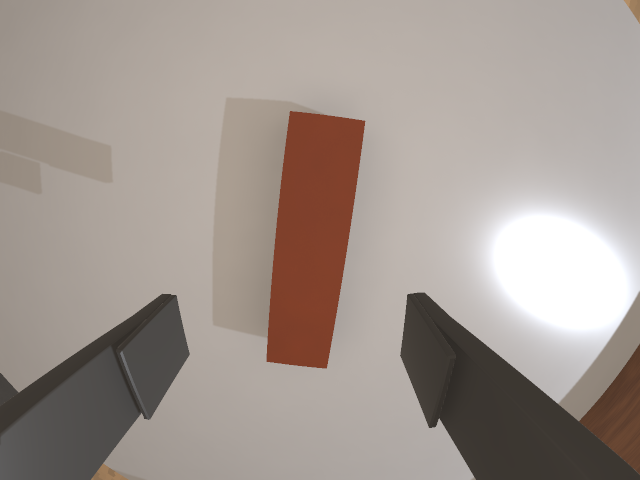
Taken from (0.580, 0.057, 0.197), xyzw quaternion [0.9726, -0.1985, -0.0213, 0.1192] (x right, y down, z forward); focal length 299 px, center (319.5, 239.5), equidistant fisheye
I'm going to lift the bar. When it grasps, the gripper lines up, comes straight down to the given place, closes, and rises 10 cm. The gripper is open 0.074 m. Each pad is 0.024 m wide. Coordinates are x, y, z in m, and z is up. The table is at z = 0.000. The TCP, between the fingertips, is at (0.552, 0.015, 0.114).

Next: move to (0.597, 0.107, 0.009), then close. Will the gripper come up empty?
Yes.
